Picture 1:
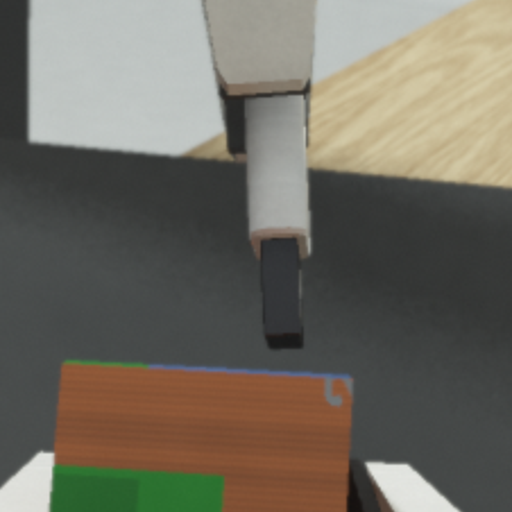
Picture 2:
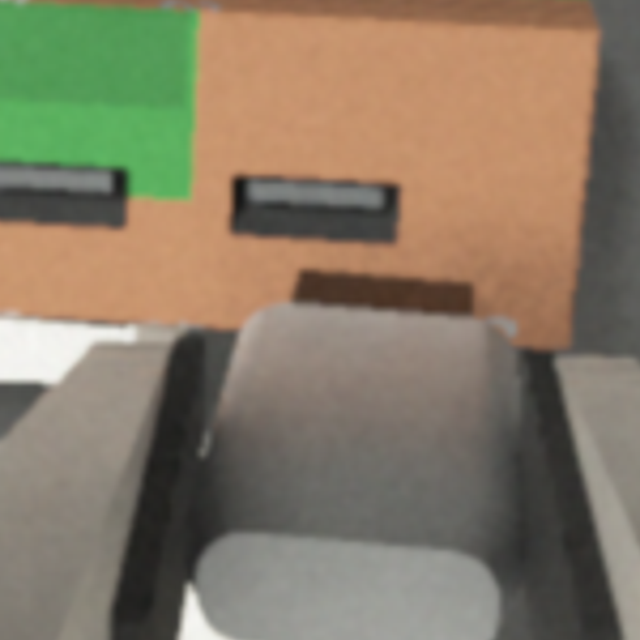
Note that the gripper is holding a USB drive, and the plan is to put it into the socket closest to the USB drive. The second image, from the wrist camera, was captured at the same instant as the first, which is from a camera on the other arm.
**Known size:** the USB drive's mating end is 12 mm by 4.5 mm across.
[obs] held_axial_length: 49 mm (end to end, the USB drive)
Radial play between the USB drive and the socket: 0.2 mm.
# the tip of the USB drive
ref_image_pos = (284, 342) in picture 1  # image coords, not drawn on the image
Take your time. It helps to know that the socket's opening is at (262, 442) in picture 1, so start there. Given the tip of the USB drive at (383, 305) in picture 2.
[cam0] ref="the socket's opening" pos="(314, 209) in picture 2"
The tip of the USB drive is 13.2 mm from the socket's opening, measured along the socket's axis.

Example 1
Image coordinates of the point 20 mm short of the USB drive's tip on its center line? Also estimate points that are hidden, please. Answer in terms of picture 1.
(278, 185)

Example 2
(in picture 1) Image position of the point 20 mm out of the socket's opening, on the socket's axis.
(272, 279)

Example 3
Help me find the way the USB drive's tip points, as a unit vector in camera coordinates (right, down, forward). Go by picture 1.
[0.02, 0.99, -0.15]

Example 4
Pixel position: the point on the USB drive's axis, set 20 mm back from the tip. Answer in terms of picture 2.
(371, 403)

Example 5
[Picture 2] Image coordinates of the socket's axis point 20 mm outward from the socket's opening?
(310, 317)

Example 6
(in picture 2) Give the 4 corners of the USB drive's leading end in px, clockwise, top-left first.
(298, 266), (474, 281), (469, 344), (294, 329)

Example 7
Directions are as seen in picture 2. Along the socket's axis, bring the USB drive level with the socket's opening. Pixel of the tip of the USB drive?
(381, 235)

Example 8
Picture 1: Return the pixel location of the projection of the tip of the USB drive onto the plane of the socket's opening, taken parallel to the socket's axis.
(278, 448)

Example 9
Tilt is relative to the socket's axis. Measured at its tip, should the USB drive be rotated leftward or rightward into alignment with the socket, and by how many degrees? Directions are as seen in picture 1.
Leftward, 6°

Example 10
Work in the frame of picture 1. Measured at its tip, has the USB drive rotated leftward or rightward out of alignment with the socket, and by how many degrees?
Rightward, 6°

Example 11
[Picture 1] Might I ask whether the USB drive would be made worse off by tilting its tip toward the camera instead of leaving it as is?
No

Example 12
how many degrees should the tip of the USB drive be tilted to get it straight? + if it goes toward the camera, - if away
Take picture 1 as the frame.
+3°

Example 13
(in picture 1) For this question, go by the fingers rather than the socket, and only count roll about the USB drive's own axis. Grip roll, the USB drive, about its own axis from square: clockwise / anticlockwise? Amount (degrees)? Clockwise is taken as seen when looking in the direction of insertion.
2° clockwise

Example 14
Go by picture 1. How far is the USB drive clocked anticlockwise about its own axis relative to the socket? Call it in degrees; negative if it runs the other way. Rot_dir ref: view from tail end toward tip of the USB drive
0

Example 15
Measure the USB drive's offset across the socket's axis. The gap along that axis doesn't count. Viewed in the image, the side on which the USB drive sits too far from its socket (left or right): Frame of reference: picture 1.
Right

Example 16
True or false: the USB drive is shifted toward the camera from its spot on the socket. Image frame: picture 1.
False
